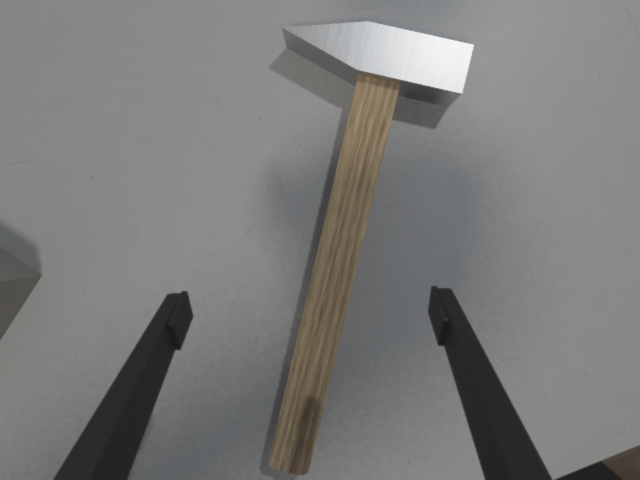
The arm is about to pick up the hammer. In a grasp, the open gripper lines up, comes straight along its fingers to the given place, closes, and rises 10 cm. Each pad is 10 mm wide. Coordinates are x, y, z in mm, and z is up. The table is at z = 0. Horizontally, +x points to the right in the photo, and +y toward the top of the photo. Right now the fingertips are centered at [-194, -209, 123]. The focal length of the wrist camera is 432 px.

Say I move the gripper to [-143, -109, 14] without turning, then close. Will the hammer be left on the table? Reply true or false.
false

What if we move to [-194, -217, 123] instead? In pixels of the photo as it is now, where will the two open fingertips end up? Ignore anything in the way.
[191, 326] and [428, 322]

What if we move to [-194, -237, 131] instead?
[183, 399] and [434, 396]

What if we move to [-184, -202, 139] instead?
[210, 287] and [481, 282]

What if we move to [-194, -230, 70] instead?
[230, 329] and [400, 326]
